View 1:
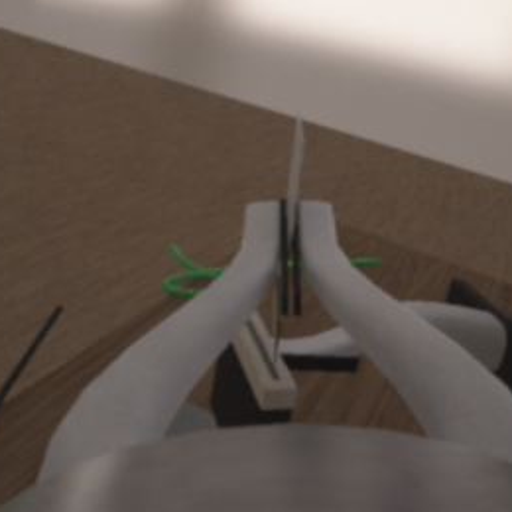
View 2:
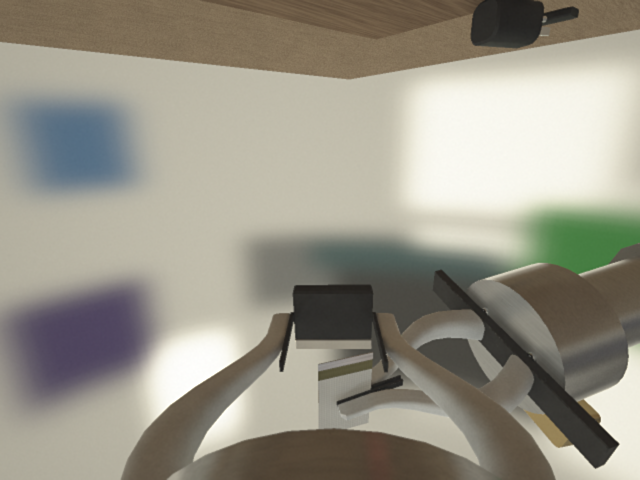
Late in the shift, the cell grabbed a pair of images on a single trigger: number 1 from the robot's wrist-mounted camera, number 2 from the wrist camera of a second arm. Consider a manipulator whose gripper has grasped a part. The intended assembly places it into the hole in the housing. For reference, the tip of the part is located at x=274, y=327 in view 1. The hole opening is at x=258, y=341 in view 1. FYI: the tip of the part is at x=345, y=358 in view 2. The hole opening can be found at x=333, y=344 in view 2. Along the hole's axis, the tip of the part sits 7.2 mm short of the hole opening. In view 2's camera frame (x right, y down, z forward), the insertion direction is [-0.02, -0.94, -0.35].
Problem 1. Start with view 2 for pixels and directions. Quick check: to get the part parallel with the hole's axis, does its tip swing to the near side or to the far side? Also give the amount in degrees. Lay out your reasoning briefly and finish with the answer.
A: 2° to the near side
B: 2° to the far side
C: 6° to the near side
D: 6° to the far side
Tip at x=345, y=358
30 mm back along its center line: x=344, y=404
If it were straight, that would be at x=345, y=406
The difference has a component of 1.9 px to the far side
At about 1.58 px/mm, that's 1.9 / 1.58 = 1.2 mm
Its back end leans asin(1.2 / 30) = 2° that way, so its tip points to the near side
So: B
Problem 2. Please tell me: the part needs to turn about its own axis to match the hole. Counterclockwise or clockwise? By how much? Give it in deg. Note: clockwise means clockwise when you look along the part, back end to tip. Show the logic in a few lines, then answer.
Across its tip, its midline runs from x=319, y=364 to x=371, y=352
Matched to the hole, that would run from x=318, y=357 to x=373, y=358
So it's rolled about 18° clockwise
So: 18° counterclockwise
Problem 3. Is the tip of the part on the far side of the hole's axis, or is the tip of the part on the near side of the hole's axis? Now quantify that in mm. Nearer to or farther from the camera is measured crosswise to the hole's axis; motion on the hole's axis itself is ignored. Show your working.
View 2: tip at x=345, y=358, hole at x=333, y=344
View 1: tip at x=274, y=327, hole at x=258, y=341
Let g be the gap along the axis, d the offset away from view 2's camera, and s the offset to the right in view 2
s ≈ 6.0 mm
In view 2 it looks 6.2 mm out along the axis: 0.8 g - 0.61 d + 0.01 s = 6.2
In view 1 it looks 3.1 mm across the axis (right is positive): -0.92 d + 0.4 s = 3.1
Solving: g = 7.1 mm, d = -0.8 mm
So: 0.8 mm to the near side
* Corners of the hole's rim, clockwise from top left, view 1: x=238, y=308, x=245, y=308, x=281, y=379, x=273, y=379
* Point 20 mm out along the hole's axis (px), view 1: x=272, y=263
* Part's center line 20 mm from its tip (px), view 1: x=285, y=245
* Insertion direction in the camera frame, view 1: [-0.16, 0.97, 0.18]
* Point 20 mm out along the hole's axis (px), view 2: x=333, y=378
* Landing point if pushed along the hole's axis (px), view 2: x=346, y=345
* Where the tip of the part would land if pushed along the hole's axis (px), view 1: x=269, y=355
